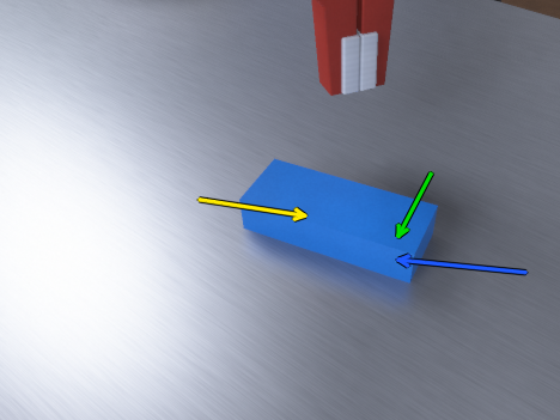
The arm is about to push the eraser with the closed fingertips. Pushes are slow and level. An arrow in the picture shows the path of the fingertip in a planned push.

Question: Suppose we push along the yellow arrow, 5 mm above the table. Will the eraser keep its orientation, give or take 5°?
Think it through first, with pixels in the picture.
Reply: The push goes from (199, 199) to (304, 215).
In the picture, it goes mostly right.
The center of mass is at (338, 217).
The push's line passes through the center of mass.
Pushing right, through the center of mass, slides it with almost no turn.
Answer: Yes.
